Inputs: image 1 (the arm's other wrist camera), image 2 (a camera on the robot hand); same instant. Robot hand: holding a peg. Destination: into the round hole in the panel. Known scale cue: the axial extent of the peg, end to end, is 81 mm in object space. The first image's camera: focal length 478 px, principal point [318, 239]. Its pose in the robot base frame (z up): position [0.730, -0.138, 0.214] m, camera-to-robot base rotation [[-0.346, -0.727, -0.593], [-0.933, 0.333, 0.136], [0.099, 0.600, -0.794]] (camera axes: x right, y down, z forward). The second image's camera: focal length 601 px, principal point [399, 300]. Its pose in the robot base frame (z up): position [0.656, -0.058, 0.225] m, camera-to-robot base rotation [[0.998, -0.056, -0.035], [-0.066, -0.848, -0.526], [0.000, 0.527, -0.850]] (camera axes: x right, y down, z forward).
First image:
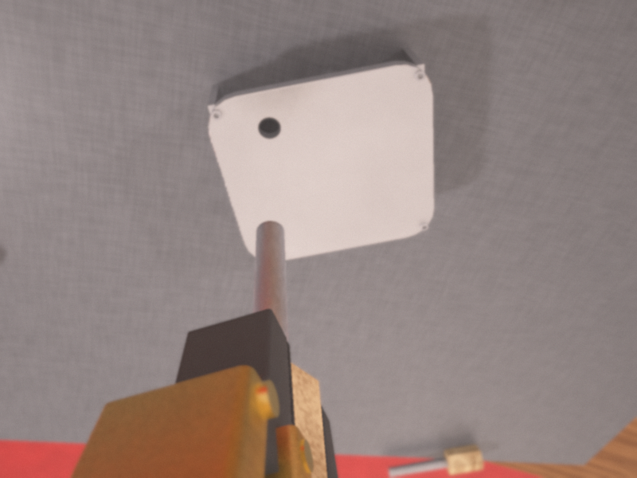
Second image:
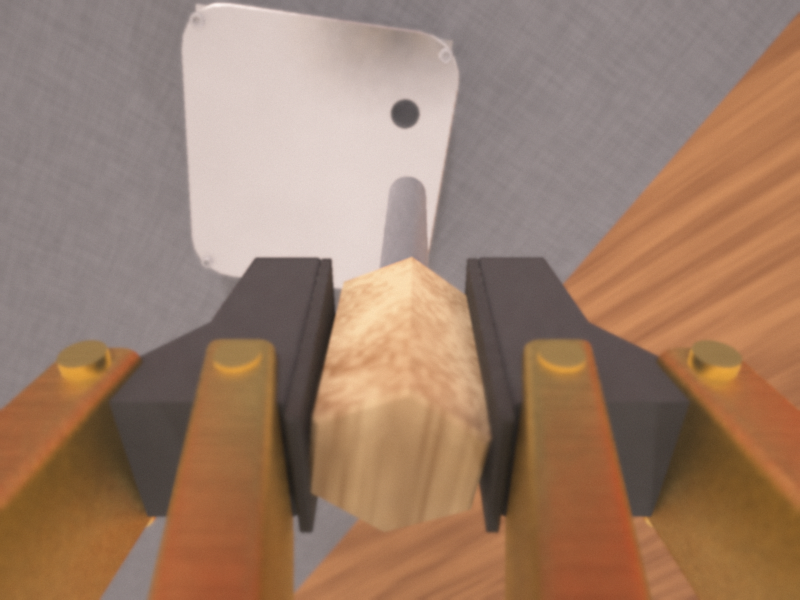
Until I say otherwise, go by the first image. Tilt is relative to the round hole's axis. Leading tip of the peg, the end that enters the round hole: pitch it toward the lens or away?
Away
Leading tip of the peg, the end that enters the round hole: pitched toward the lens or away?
Toward the lens
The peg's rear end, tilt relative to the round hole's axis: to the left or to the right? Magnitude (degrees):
left, 1 degree
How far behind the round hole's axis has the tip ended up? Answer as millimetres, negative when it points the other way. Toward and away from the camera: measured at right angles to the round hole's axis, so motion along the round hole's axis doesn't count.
0.5
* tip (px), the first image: [270, 232]
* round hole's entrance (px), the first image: [269, 128]
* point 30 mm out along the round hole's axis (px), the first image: [271, 163]
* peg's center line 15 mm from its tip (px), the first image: [270, 266]
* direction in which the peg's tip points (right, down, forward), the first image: [-0.08, -0.63, 0.77]
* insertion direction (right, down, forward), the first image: [-0.10, -0.60, 0.79]
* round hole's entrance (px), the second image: [405, 114]
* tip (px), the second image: [407, 194]
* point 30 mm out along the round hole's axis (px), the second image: [406, 142]
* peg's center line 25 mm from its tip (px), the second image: [405, 241]
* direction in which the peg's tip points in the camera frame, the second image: [0.03, -0.50, 0.87]
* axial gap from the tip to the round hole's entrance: 71.2 mm
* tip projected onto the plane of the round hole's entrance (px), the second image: [404, 110]
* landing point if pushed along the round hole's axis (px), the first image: [266, 129]
